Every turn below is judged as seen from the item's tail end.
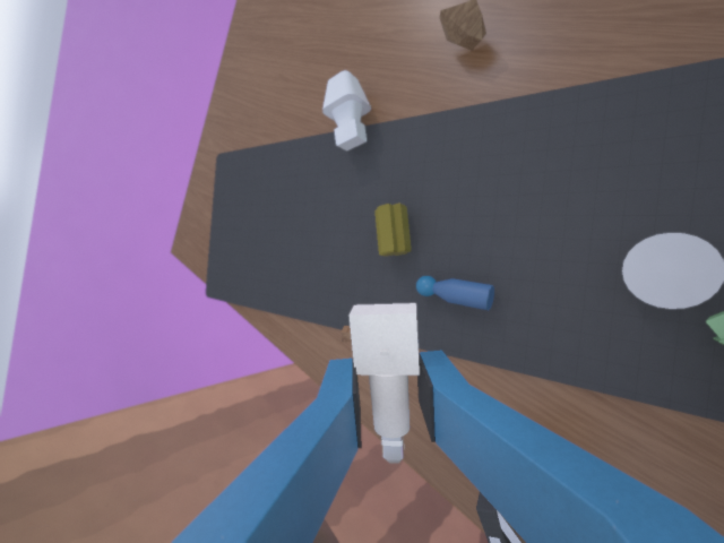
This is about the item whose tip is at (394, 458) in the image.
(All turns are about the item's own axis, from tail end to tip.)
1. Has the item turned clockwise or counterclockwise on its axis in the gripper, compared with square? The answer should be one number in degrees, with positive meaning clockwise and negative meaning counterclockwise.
10
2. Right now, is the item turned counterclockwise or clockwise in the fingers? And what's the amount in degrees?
clockwise, 10°
